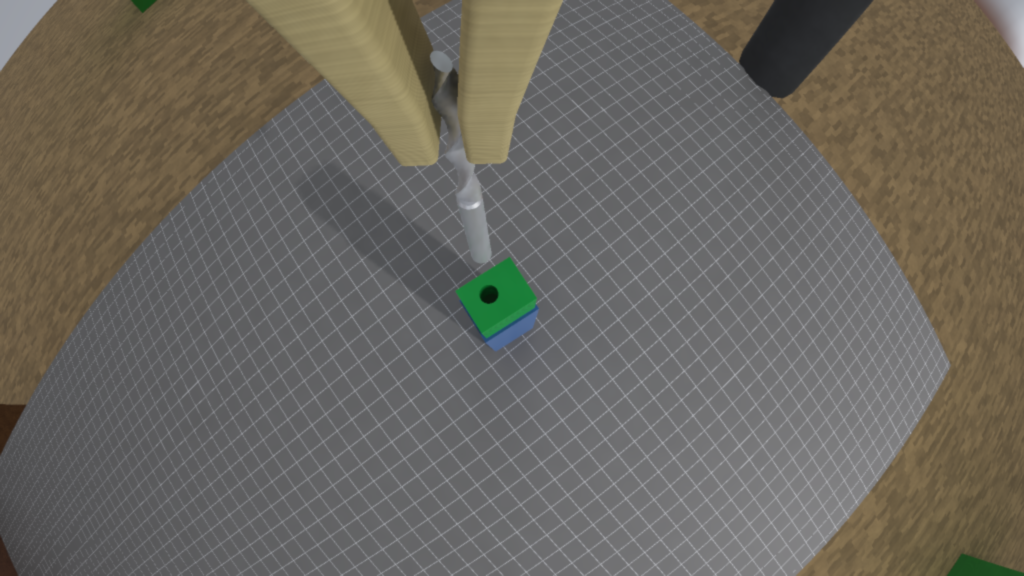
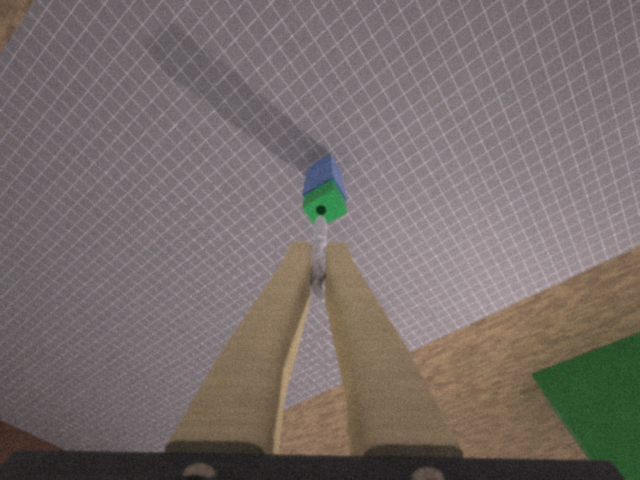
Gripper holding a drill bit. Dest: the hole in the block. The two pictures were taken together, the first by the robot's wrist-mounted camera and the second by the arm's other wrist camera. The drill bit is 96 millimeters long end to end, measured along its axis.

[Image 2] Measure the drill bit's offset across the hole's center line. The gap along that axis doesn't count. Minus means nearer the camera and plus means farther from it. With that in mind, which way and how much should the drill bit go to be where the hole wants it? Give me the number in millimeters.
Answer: +8 mm
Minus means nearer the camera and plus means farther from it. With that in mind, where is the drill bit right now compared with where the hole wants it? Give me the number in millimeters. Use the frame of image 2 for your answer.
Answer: -8 mm
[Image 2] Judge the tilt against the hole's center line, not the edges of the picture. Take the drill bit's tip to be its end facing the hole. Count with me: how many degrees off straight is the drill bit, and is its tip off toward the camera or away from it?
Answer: 8 degrees, away from the camera.
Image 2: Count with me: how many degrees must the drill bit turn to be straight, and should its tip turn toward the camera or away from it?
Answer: 8 degrees, toward the camera.
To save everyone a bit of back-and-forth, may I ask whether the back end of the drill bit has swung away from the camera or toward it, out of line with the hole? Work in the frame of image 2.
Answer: Toward
